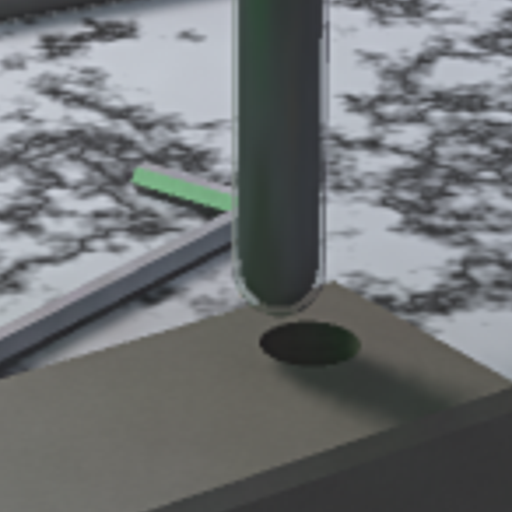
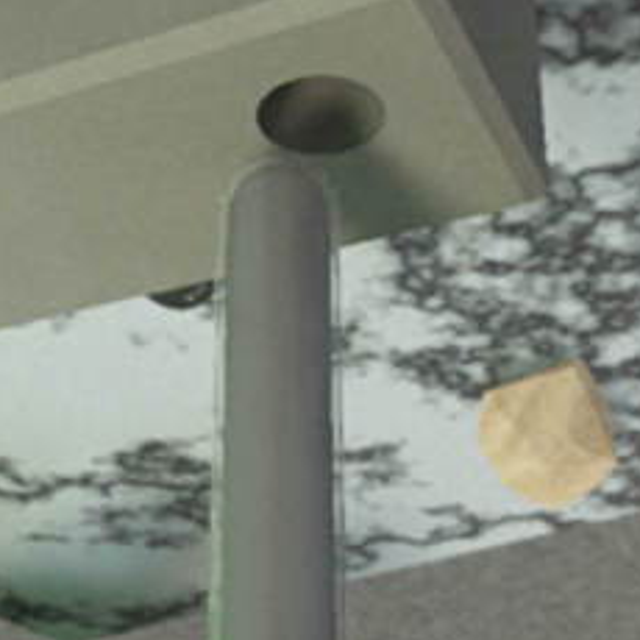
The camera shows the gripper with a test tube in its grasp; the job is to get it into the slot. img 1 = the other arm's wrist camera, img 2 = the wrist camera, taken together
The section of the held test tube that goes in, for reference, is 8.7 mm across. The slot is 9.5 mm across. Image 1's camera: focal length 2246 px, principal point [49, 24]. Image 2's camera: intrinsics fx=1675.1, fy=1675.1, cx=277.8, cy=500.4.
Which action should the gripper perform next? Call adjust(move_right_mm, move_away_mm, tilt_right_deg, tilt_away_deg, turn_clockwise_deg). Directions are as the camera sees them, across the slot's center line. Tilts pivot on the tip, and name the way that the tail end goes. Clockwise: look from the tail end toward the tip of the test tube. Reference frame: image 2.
adjust(3.1, -0.4, 0, 0, 0)
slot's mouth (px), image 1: [310, 343]
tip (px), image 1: [278, 311]
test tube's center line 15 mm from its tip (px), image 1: [279, 161]
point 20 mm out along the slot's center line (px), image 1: [312, 145]
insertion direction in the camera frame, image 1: [0.03, 0.95, 0.31]
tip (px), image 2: [278, 163]
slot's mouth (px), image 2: [320, 116]
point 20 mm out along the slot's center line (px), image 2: [323, 359]
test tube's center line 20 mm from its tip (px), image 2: [278, 411]
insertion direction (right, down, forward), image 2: [0.00, -0.92, 0.40]
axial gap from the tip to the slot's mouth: 0.0038 m
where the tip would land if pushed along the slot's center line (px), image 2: [278, 120]
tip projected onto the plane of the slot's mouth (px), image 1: [278, 347]
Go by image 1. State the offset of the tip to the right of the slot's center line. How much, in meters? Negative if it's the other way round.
-0.0029
